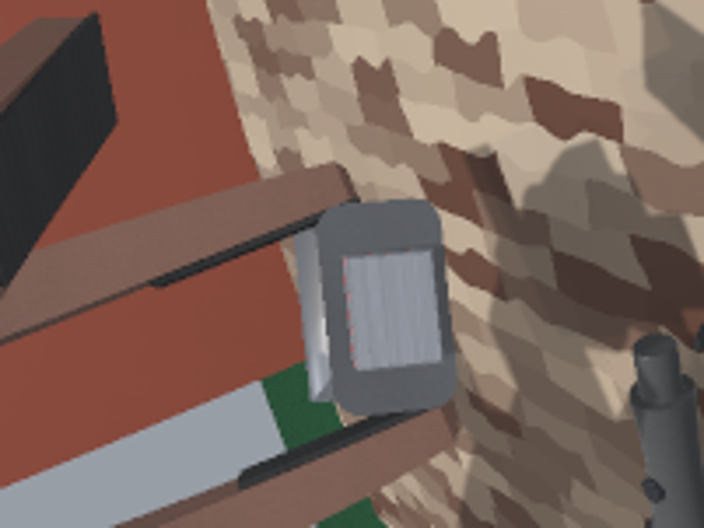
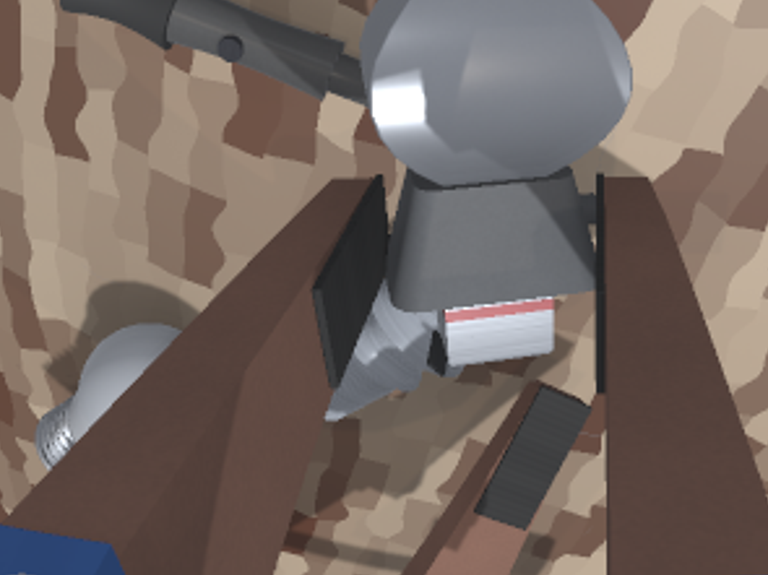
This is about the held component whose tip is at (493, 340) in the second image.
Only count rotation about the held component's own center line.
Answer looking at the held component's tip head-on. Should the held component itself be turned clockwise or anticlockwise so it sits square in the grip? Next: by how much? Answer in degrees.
anticlockwise, 17 degrees
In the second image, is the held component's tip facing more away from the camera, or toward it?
away
